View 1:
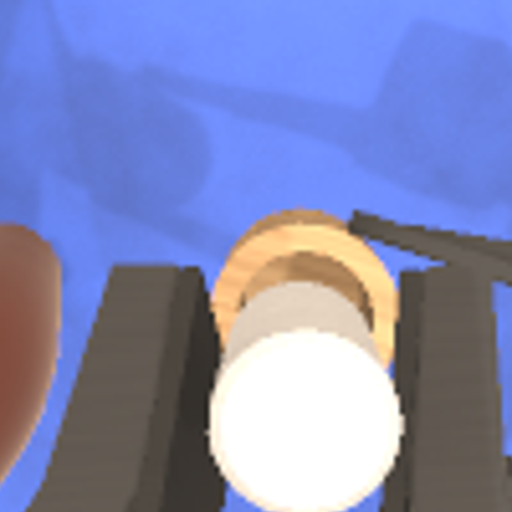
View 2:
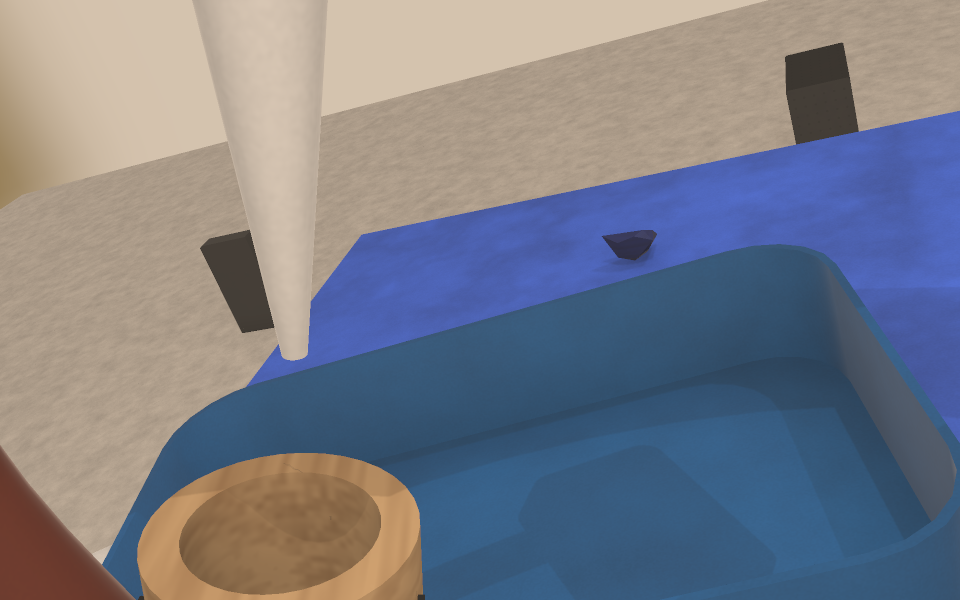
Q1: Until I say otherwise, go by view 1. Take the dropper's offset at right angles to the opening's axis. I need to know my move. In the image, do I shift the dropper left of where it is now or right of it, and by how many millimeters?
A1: Right of it, 1.2 mm
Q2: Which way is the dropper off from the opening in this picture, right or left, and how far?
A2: Left, 1.2 mm
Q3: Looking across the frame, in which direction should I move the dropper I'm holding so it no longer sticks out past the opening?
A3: To the right.
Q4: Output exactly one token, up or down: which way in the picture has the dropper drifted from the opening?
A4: up
